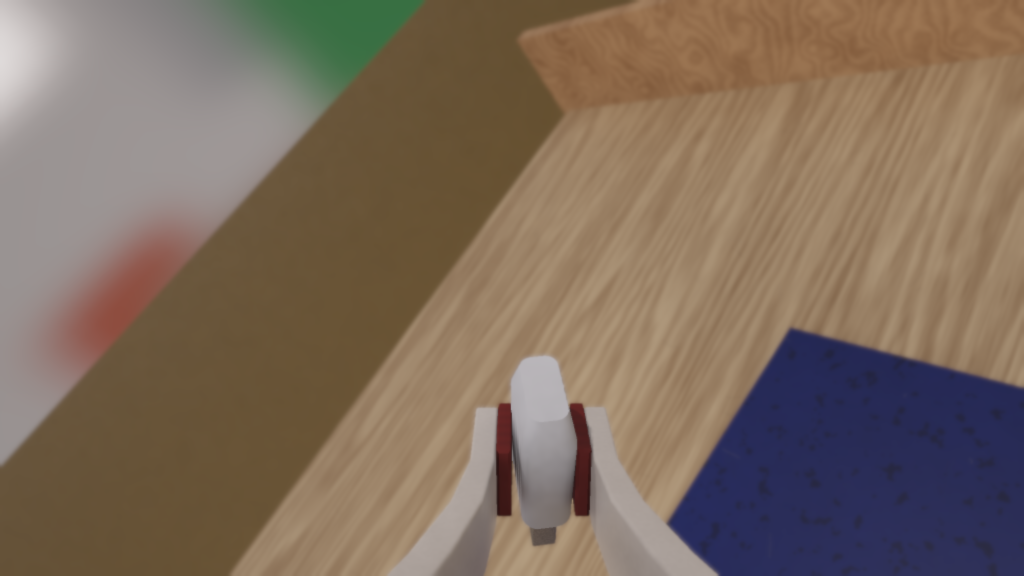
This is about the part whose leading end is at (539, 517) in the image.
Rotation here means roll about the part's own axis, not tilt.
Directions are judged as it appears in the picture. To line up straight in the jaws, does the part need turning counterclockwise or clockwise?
Clockwise

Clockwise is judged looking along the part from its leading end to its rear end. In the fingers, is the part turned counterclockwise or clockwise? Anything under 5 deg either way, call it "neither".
Clockwise

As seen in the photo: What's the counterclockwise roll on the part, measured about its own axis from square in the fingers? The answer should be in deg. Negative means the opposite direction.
8
